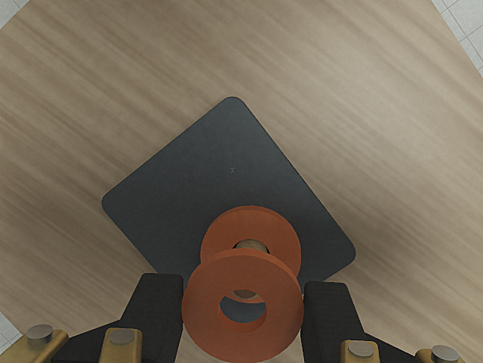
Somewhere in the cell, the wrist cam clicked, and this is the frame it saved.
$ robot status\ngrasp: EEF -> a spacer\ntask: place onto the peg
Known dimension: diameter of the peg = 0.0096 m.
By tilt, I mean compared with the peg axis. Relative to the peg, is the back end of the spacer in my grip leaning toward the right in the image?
Yes

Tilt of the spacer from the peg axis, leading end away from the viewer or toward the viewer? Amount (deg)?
0 degrees

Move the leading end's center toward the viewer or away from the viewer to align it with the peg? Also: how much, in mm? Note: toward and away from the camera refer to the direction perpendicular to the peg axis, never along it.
2.2 mm toward

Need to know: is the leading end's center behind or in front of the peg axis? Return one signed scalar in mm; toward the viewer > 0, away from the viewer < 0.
-2.2

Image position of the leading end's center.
(242, 302)

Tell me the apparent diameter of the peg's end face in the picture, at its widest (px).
29

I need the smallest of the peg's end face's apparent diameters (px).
26

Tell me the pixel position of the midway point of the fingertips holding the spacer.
(242, 306)

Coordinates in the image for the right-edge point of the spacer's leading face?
(301, 310)

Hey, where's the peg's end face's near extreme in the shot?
(247, 272)

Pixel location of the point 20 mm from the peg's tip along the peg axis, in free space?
(237, 330)

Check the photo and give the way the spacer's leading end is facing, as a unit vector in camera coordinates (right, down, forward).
[0.03, -0.28, 0.96]

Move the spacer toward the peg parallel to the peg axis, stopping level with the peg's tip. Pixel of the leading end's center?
(244, 292)
